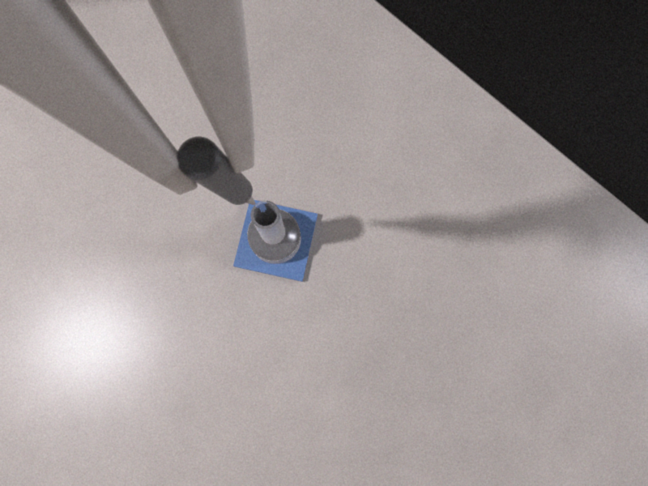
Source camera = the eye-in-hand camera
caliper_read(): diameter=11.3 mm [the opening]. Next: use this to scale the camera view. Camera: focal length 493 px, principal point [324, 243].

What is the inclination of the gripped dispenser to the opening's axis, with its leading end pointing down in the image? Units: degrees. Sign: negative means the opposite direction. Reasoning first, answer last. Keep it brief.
Leading end at [253, 203]
50 mm back along its center line: [235, 188]
If it were straight, that would be at [236, 166]
The difference has a component of 20.9 px down in the image
At about 2.83 px/mm, that's 20.9 / 2.83 = 7.4 mm
Its tail end leans asin(7.4 / 50) = 9° that way, so its leading end points up in the image
Answer: -9
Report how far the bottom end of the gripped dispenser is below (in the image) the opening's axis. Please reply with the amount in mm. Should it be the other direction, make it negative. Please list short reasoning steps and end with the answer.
Leading end at [253, 203], opening at [265, 214]
Gap along the axis ≈ 19.3 mm
Pushed straight in, it lands at [258, 213]
Its miss has a component of 1.0 px up in the image
Scale that way ≈ 2.04 px/mm
Offset = 1.0 / 2.04 = 0.5 mm
Answer: -0.5
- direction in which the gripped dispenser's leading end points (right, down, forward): [-0.02, 0.02, 1.00]
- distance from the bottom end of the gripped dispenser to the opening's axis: 3.2 mm
